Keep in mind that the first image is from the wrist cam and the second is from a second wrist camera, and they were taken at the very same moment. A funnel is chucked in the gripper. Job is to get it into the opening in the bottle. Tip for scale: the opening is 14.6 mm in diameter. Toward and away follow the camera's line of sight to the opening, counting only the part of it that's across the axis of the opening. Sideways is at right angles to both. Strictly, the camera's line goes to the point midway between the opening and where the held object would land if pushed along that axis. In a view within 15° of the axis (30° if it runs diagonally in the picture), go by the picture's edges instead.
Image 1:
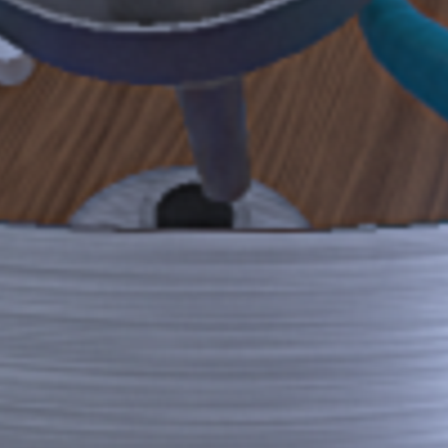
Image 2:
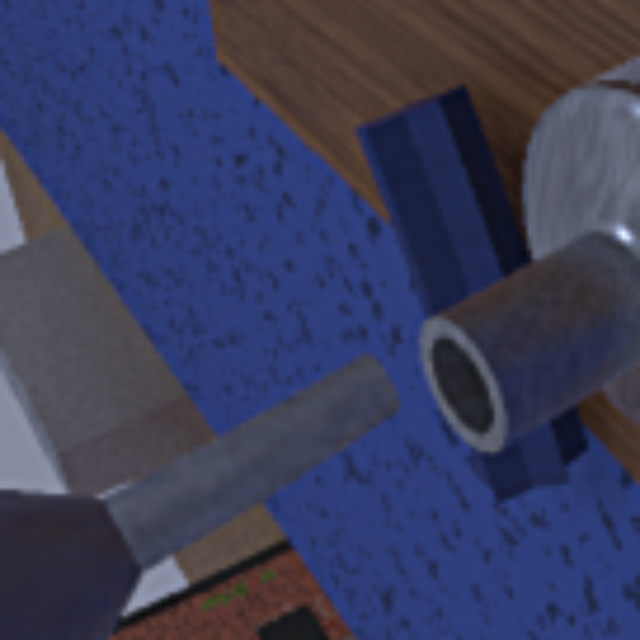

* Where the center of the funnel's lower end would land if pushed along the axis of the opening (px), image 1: (223, 206)
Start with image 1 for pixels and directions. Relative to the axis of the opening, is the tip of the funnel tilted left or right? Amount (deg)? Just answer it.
Right, 8 degrees
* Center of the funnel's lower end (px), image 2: (382, 381)
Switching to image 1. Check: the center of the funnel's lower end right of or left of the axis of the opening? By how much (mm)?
Right, 5.0 mm
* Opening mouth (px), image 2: (461, 385)
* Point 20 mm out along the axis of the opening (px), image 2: (335, 453)
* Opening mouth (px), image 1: (194, 215)
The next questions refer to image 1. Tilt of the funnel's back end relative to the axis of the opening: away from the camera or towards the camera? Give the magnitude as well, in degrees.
Away, 3 degrees
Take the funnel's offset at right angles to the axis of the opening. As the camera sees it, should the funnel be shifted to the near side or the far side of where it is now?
the near side
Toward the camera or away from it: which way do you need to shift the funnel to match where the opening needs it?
Toward
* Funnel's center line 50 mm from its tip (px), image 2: (45, 577)
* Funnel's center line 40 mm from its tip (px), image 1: (204, 54)
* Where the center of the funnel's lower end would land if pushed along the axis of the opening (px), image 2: (446, 347)
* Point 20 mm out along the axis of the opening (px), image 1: (198, 168)
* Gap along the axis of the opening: 10.4 mm
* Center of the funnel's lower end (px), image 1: (226, 182)
